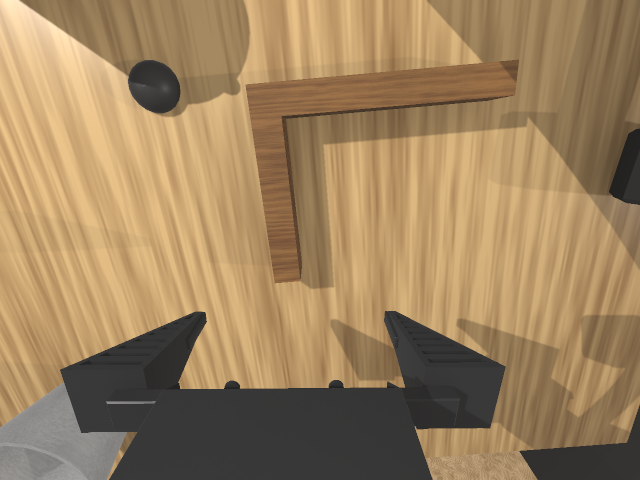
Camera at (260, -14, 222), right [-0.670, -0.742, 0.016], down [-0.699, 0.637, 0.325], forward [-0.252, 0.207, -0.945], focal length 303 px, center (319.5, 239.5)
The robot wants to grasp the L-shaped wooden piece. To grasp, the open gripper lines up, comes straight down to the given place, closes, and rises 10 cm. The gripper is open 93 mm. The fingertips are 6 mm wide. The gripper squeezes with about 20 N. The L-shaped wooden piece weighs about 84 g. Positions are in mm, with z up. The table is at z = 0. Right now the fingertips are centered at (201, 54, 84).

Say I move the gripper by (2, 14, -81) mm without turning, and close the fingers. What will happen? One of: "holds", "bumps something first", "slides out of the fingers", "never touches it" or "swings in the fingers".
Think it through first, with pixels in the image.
Open fingertips: (227, 266) and (346, 266)
Their height above the table: 3 mm
Way in: clear.
The fingers overlap it by 26 mm from their tips.
Width at the pads: 17 mm
Once gripped, the pads press on it head-on.
Weight: about 84 g
Center of mass: (334, 141), 99 mm horizontally from the middle of where it's gripped
The pads can hold that.
Answer: holds

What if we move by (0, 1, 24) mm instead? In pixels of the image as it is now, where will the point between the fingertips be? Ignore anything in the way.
(290, 348)

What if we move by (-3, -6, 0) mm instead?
(309, 313)
